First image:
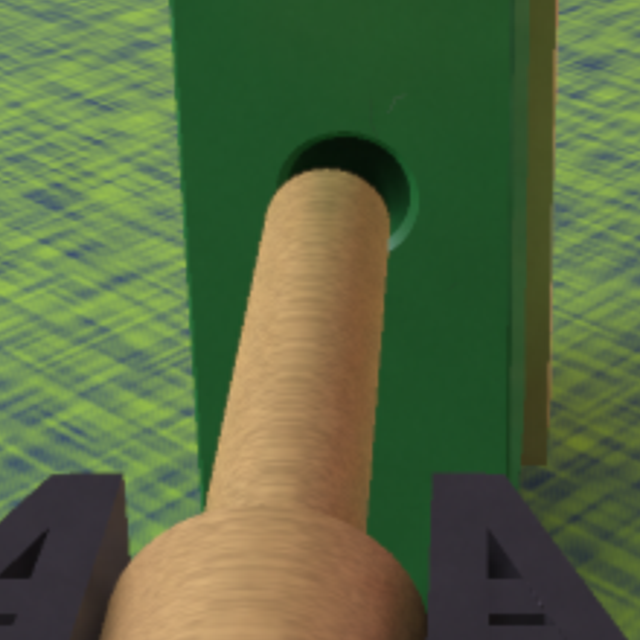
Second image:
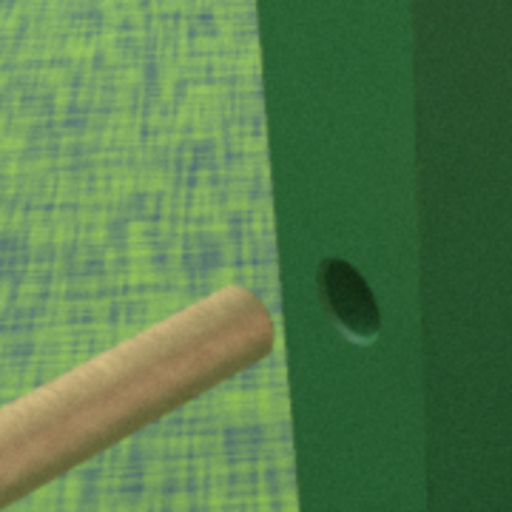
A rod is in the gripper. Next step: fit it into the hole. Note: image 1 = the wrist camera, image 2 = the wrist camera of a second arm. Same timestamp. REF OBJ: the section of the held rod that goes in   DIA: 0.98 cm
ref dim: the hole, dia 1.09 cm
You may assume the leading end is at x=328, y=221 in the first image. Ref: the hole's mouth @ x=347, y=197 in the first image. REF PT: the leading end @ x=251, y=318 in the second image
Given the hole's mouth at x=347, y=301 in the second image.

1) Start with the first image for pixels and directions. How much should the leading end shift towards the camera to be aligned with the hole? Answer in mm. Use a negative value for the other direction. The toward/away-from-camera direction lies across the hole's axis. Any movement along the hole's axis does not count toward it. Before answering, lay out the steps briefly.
The first image: leading end at x=328, y=221, hole at x=347, y=197
The second image: leading end at x=251, y=318, hole at x=347, y=301
Let g be the gap along the axis, d the offset away from the first image's camera, and s the offset to the right in the first image
s ≈ -0.9 mm
In the first image it looks 2.2 mm out along the axis: 0.44 g + 0.9 d + 0.01 s = 2.2
In the second image it looks 11.3 mm out along the axis: 0.85 g + 0.44 d - 0.29 s = 11.3
Solving: g = 15.7 mm, d = -5.2 mm
=> -5.2
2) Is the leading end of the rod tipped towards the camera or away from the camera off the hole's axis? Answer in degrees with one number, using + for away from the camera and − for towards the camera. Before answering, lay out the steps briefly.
Leading end at x=328, y=221
50 mm back along its center line: x=275, y=591
If it were straight, that would be at x=220, y=601
The difference has a component of 22.2 px towards the camera
At about 14.3 px/mm, that's 22.2 / 14.3 = 1.6 mm
Its back end leans asin(1.6 / 50) = 2° that way, so its leading end points away from the camera
=> 2
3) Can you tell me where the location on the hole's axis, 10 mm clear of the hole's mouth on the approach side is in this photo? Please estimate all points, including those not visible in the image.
x=333, y=248
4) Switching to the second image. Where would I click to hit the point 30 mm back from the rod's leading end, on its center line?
x=51, y=430
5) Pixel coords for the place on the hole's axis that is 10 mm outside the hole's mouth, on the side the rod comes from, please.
x=287, y=333
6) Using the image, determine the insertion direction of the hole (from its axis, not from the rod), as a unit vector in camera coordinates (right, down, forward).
[0.71, -0.40, 0.57]
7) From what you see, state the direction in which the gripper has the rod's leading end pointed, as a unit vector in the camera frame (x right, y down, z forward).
[0.67, -0.42, 0.62]
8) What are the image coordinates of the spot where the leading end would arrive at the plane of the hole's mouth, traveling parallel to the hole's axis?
x=347, y=269
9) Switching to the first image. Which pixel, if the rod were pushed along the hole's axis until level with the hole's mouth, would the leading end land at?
x=350, y=143
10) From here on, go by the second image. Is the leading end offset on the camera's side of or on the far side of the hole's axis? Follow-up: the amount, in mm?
Camera's side, 3.7 mm
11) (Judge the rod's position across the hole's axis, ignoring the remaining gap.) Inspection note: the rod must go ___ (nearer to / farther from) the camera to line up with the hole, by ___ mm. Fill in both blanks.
Farther from, 3.7 mm
